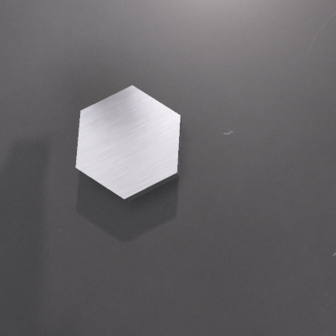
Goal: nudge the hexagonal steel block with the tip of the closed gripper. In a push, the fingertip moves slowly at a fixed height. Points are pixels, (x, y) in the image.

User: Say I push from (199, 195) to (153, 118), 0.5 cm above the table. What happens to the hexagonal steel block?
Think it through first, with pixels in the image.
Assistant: In the image, it goes mostly up.
The center of mass is at (130, 144).
The push's line passes right of the center of mass.
Pushing up, right of the center of mass, turns it counterclockwise.
Answer: It slides, and turns counterclockwise by about 40° (seen from above).
